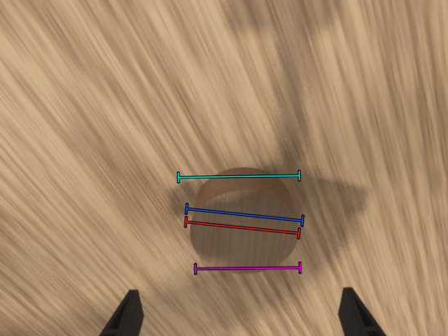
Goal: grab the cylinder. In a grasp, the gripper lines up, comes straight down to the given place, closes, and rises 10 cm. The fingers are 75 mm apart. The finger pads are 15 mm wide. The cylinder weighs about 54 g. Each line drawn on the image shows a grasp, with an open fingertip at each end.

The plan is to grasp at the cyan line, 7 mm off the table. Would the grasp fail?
Yes
